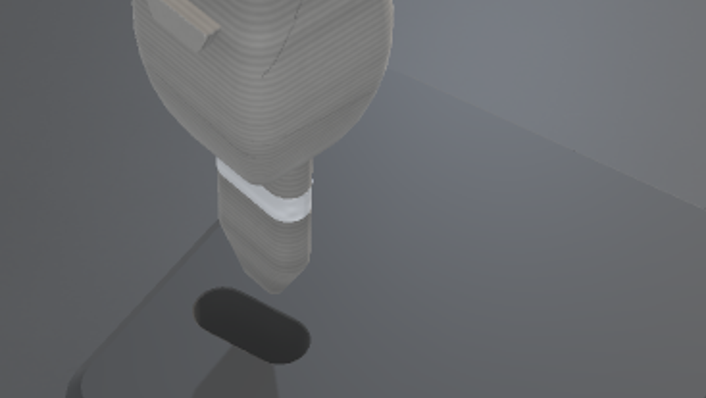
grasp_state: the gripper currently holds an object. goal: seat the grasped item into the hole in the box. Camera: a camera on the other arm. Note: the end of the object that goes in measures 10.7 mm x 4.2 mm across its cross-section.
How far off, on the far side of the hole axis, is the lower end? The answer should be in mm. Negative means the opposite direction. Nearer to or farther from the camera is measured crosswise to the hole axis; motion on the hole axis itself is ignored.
2.0
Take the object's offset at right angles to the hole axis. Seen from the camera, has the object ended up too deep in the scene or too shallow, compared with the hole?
Too deep
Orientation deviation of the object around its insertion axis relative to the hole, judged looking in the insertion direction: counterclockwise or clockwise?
clockwise
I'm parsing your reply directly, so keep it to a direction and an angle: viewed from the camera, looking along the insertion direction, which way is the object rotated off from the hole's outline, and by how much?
clockwise 15°
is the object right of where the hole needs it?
yes
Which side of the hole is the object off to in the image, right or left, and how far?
Right, 1.3 mm
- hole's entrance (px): (251, 325)
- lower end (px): (264, 277)
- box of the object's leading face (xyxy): [244, 261, 284, 294]
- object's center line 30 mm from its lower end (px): (263, 44)
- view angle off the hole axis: 39°
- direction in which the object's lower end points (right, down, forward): [-0.04, 0.66, 0.75]
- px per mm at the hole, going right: 10.4
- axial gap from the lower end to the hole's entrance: 4.7 mm
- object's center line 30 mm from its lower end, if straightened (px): (263, 44)
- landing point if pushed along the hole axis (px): (264, 308)
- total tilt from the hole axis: 0°
